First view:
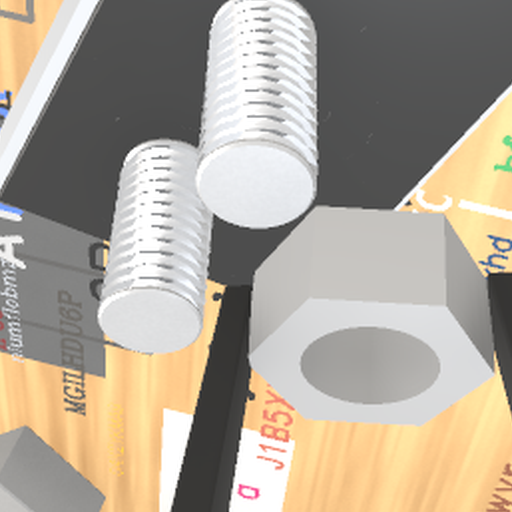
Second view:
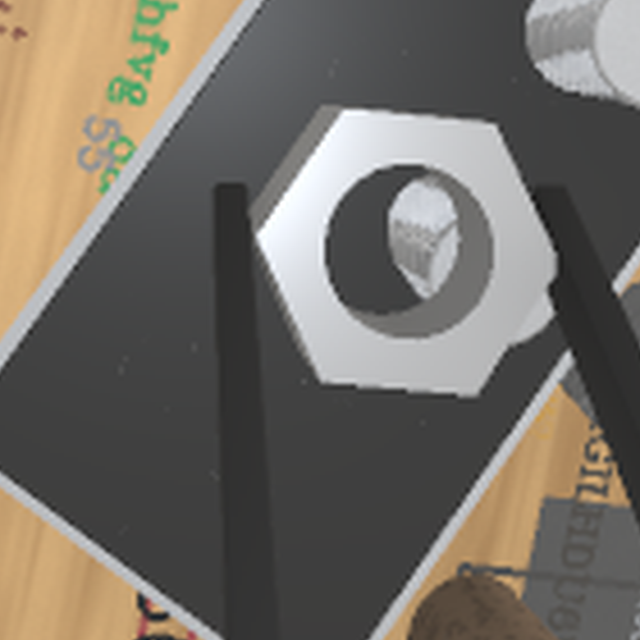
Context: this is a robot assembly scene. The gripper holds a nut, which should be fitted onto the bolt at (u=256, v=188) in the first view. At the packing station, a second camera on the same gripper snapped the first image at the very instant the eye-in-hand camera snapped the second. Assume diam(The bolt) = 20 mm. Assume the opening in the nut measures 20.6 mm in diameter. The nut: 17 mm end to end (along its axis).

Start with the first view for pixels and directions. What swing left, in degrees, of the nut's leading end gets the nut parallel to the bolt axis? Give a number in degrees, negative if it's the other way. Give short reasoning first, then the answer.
Leading end at [372, 277]
10 mm back along its center line: [371, 328]
If it were straight, that would be at [375, 327]
The difference has a component of 4.1 px left
At about 6.62 px/mm, that's 4.1 / 6.62 = 0.6 mm
Its tail end leans asin(0.6 / 10) = 3° that way, so its leading end points right
So: 3
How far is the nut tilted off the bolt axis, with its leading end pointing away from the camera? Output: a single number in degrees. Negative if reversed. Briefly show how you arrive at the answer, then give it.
Leading end at [372, 277]
10 mm back along its center line: [371, 328]
If it were straight, that would be at [375, 327]
The difference has a component of 2.0 px away from the camera
At about 4.12 px/mm, that's 2.0 / 4.12 = 0.5 mm
Its tail end leans asin(0.5 / 10) = 3° that way, so its leading end points towards the camera
So: -3
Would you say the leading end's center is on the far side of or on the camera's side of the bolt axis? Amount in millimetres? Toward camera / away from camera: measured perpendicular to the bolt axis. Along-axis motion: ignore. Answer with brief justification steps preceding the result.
The first view: leading end at [372, 277], bolt at [256, 188]
The second view: leading end at [381, 234], bolt at [496, 277]
Let g be the gap along the axis, d the offset away from the first view's camera, and s the offset to the right in the first view
s ≈ 18.3 mm
In the first view it looks 12.8 mm out along the axis: 0.69 g + 0.72 d - 0.06 s = 12.8
In the second view it looks -14.4 mm out along the axis: 0.27 g - 0.59 d - 0.76 s = -14.4
Solving: g = 13.0 mm, d = 6.8 mm
So: 6.8 mm to the far side
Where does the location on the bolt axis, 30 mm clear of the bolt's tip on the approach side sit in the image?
[249, 337]
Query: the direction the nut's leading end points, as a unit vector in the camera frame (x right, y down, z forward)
[0.04, -0.80, 0.60]
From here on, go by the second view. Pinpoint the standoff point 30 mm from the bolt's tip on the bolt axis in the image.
[550, 326]
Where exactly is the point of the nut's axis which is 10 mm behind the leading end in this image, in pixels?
[397, 243]
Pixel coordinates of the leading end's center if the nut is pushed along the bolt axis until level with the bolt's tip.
[368, 218]
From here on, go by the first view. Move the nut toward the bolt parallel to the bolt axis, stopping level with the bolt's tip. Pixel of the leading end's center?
[369, 218]
